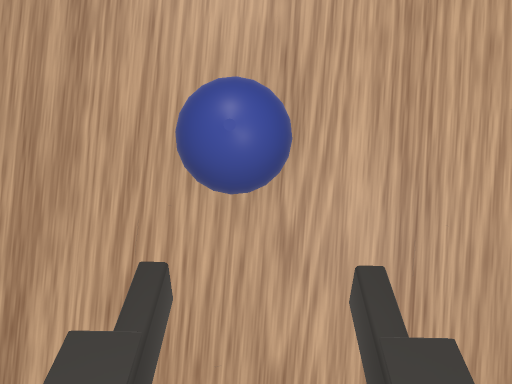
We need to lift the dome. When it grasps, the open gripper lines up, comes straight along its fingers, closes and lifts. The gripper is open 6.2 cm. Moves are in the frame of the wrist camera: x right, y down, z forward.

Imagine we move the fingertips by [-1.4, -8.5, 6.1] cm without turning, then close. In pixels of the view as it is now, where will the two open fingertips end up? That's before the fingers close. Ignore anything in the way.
[167, 81] and [293, 82]

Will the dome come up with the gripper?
No
